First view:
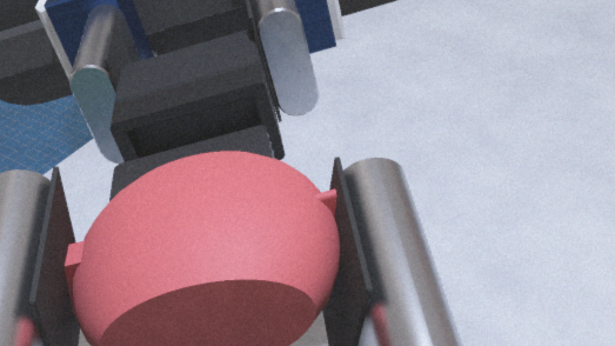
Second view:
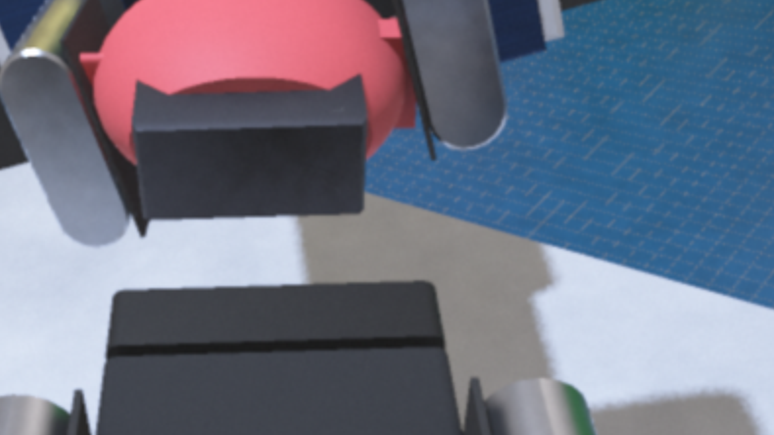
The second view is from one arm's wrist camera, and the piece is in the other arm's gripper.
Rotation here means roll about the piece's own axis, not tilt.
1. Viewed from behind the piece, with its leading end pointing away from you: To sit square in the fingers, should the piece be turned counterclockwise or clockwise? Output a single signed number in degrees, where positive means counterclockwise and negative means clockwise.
-16
